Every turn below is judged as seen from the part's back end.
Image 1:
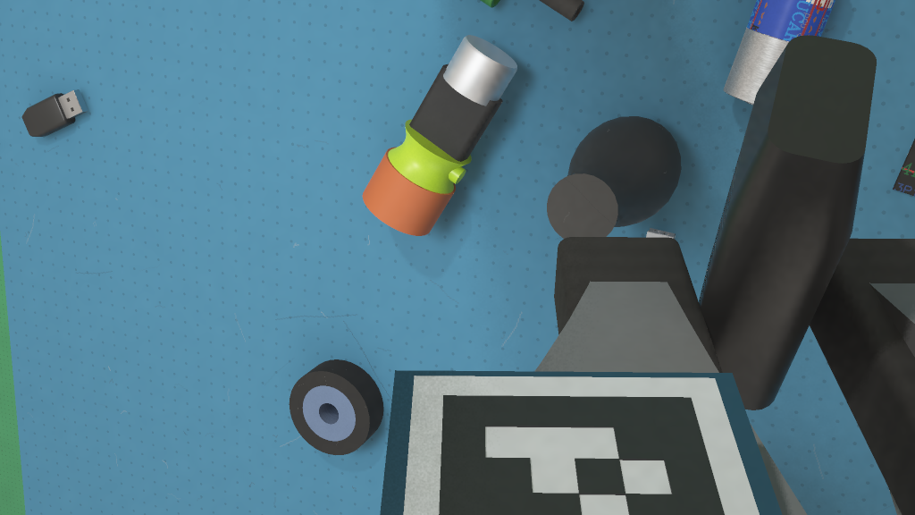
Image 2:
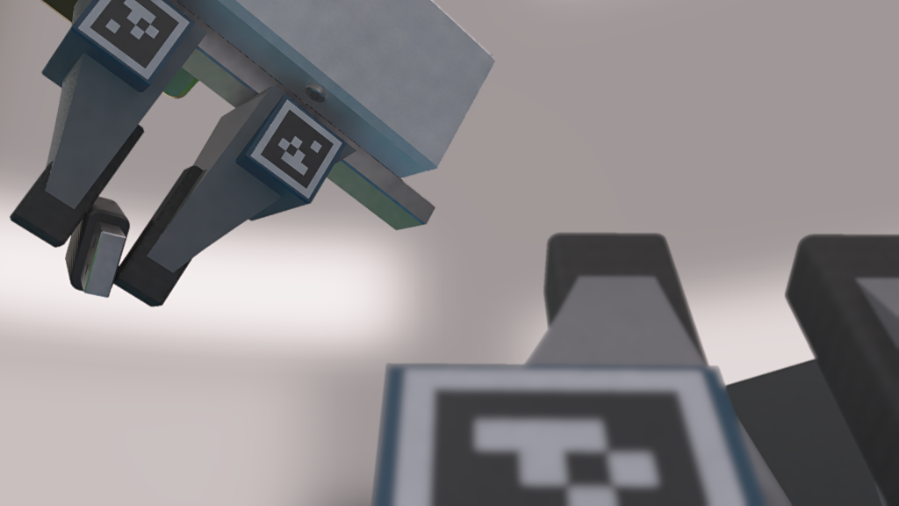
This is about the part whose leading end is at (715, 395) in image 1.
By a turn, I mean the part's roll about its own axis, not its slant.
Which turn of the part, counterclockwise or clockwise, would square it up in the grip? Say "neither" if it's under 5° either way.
counterclockwise
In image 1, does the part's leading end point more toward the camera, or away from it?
away
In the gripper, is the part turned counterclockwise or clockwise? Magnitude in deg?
20° clockwise
